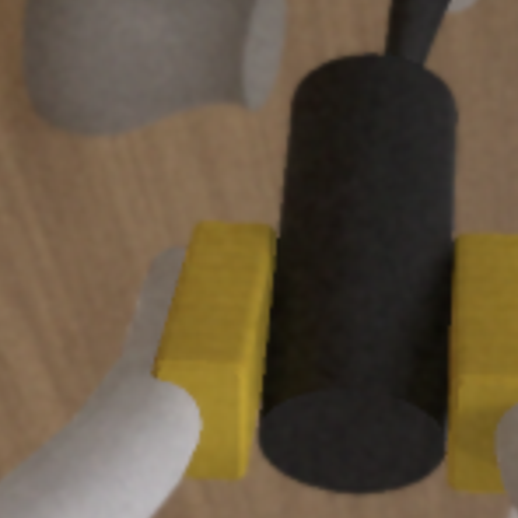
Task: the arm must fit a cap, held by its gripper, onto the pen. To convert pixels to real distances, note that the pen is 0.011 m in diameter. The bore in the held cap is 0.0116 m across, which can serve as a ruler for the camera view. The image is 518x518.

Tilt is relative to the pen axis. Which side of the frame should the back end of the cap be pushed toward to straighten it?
Left

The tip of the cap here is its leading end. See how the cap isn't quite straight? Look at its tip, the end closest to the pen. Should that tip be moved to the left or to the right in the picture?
Right

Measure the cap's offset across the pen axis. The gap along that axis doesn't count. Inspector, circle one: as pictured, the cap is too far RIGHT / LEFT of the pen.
Left

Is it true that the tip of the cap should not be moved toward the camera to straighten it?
No
